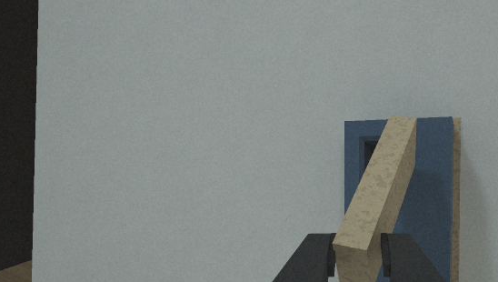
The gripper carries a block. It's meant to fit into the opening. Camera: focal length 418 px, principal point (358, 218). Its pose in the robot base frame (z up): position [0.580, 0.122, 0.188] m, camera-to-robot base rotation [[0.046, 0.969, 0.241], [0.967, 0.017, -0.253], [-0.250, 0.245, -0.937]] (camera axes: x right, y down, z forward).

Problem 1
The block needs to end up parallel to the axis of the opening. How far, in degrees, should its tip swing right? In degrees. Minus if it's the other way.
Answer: -6.7
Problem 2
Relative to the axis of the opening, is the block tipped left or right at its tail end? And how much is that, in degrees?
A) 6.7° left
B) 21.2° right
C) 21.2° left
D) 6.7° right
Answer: A
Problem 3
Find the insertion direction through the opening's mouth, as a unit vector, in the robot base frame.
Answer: [0.19, 0.00, -0.98]
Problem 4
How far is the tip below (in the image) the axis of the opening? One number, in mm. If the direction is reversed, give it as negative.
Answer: -10
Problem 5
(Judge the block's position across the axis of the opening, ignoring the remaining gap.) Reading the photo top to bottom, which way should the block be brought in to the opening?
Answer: Toward the bottom
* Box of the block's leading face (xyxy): [390, 115, 416, 165]
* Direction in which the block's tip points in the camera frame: [0.30, -0.71, 0.64]
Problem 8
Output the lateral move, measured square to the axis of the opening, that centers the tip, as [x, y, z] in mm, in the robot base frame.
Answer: [9.8, -11.8, 1.9]
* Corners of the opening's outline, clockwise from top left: (363, 140), (391, 139), (391, 198), (363, 198)
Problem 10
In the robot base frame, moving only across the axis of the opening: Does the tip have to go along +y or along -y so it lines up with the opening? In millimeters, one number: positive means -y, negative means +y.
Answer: 12
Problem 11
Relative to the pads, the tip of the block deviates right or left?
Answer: Right
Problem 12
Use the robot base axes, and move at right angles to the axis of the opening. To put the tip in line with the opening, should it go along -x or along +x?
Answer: +x
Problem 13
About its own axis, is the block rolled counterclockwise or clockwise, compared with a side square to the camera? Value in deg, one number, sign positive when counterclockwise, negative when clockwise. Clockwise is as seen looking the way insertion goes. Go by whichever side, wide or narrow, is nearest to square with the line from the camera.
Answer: 16.9
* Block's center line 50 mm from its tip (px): (364, 240)
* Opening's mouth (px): (377, 169)
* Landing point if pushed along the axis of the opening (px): (406, 143)
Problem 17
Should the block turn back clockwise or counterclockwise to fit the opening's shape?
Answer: counterclockwise
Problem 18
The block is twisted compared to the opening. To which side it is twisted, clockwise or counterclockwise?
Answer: Clockwise
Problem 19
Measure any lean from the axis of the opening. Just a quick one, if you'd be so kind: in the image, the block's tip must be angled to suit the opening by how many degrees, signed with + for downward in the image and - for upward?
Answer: +42.4°
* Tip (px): (403, 141)
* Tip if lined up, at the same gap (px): (372, 168)
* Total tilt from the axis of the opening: 43.1°
